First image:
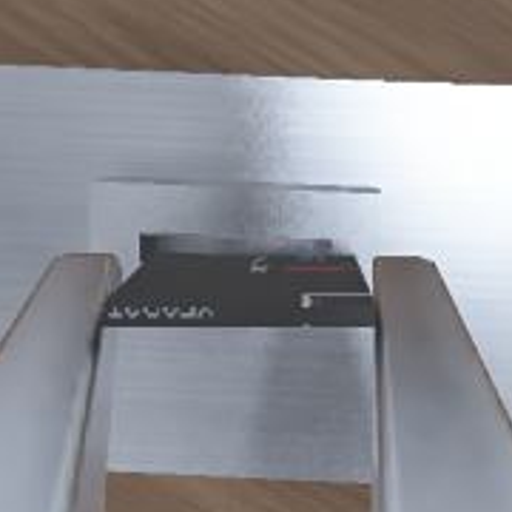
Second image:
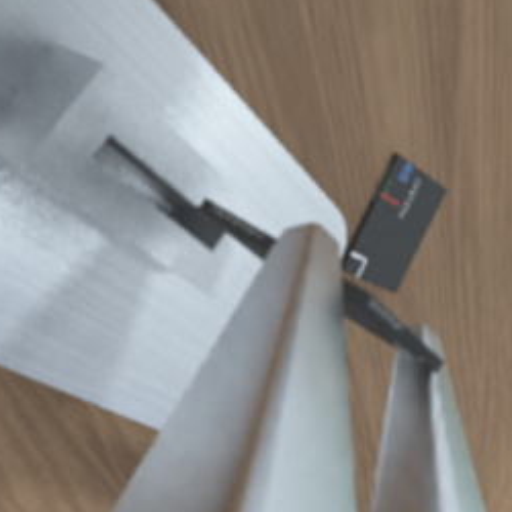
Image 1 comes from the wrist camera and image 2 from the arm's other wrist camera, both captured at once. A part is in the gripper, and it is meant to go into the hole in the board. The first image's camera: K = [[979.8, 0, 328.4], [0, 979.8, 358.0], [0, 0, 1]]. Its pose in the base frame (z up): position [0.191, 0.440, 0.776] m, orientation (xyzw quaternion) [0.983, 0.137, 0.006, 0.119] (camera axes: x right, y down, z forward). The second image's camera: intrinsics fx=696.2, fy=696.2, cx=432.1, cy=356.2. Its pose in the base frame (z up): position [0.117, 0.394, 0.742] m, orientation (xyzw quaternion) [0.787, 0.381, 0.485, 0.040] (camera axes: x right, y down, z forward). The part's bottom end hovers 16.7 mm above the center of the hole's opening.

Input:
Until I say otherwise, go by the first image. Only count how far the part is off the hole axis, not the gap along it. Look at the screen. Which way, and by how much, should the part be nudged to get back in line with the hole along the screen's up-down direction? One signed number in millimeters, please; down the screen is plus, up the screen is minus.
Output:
+1.0 mm

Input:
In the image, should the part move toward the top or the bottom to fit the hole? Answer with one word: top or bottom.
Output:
bottom

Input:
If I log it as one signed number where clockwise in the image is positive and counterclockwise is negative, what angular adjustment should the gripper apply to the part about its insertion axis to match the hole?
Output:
2°

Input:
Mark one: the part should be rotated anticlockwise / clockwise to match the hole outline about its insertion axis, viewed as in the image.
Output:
clockwise

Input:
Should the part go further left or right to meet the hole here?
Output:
left

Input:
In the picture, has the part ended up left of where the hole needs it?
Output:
No

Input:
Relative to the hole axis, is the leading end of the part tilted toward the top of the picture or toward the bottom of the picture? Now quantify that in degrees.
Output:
0°

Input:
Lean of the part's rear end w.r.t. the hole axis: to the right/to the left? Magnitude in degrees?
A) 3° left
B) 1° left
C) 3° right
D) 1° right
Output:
C
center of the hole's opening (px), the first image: (233, 253)
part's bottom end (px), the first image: (254, 263)
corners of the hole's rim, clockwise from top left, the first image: (138, 234), (329, 242), (328, 272), (138, 263)
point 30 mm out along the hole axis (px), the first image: (201, 289)
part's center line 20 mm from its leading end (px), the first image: (246, 292)
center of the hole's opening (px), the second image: (167, 199)
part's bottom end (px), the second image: (252, 244)
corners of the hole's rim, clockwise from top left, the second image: (112, 135), (227, 232), (213, 251), (94, 158)
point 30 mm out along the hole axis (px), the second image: (286, 269)
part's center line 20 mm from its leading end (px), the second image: (343, 300)
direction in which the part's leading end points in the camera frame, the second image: [-0.75, -0.46, 0.48]
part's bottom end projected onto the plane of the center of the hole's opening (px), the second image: (190, 208)
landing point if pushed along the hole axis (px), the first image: (265, 245)
